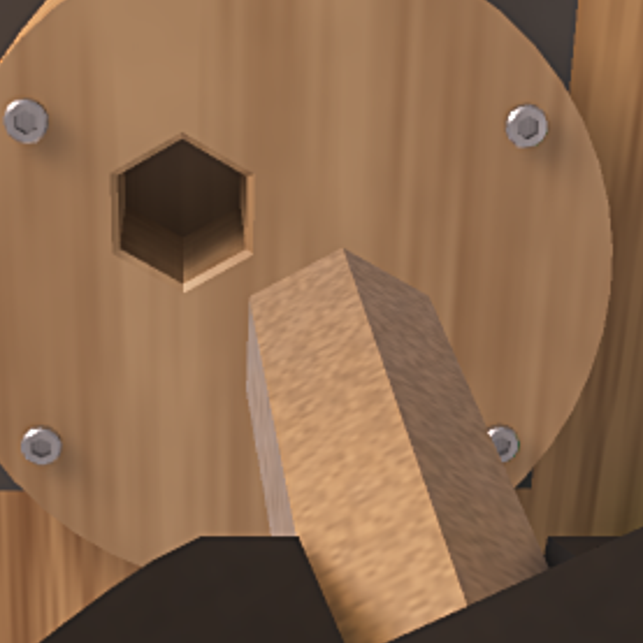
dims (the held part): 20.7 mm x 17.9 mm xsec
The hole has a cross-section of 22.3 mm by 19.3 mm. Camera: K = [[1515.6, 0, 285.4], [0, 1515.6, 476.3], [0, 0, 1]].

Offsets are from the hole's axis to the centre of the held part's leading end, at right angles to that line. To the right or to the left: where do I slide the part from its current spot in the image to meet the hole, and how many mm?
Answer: To the left, 16 mm
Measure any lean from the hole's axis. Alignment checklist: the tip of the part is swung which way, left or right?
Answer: left
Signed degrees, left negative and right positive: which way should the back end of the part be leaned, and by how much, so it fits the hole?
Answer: -2°
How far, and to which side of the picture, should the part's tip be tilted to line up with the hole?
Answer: 2° to the right
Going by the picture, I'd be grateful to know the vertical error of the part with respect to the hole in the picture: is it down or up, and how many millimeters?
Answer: Up, 7 mm
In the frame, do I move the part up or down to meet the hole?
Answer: down
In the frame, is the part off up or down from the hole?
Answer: up
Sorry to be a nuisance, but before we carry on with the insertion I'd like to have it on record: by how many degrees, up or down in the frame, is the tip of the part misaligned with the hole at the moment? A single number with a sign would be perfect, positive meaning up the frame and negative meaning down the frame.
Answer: +7°
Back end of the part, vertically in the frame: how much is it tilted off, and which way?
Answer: 7°, down
